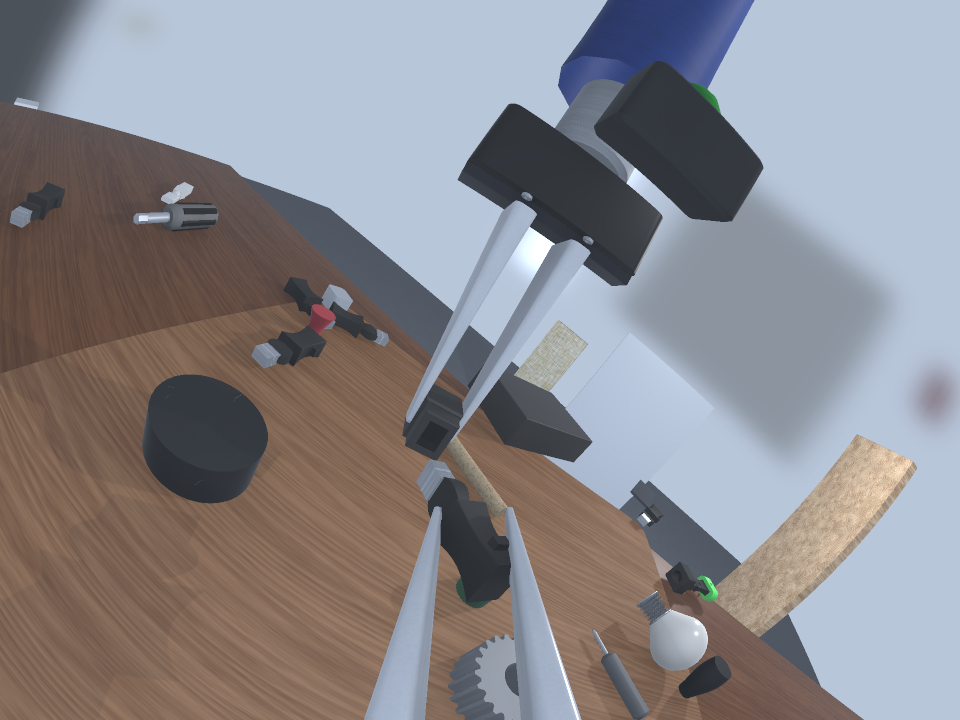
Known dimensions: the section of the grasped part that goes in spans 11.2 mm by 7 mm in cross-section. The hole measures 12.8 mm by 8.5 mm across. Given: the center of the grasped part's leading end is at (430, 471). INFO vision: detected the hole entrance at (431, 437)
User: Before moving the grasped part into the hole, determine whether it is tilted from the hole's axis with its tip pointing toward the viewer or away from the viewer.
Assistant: Toward

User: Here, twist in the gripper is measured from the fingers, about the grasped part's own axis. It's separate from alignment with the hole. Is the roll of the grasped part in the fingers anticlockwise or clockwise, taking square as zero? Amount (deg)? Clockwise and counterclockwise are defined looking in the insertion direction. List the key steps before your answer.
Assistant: Across its tip, its midline runs from (423, 481) to (436, 460)
Square in the fingers, that would run from (431, 480) to (429, 461)
So it's rolled about 34° clockwise
Answer: 34° clockwise

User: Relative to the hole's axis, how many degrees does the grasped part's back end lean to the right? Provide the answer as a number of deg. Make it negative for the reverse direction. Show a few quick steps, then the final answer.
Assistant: Tip at (430, 471)
50 mm back along its center line: (492, 574)
If it were straight, that would be at (428, 571)
The difference has a component of 66.1 px to the right
At about 3.46 px/mm, that's 66.1 / 3.46 = 19.1 mm
Its back end leans asin(19.1 / 50) = 22° that way, so its tip points to the left
Answer: 22

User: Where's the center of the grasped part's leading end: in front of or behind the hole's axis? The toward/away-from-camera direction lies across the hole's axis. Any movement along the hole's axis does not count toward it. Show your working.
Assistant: Tip at (430, 471), hole at (431, 437)
Gap along the axis ≈ 19.4 mm
Pushed straight in, it lands at (431, 445)
Its miss has a component of 7.7 px away from the viewer
Scale that way ≈ 2.03 px/mm
Offset = 7.7 / 2.03 = 3.8 mm
Answer: Behind

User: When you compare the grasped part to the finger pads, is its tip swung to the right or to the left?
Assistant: Left

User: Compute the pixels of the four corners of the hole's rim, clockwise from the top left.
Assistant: (430, 421), (448, 430), (433, 452), (415, 444)

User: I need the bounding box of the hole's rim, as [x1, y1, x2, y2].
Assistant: [415, 421, 448, 452]

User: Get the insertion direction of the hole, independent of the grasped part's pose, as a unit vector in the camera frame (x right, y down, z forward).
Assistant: [-0.09, -0.32, 0.94]

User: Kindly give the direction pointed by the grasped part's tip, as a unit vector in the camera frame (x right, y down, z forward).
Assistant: [-0.45, -0.43, 0.78]

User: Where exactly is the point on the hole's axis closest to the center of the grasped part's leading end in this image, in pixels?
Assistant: (431, 463)
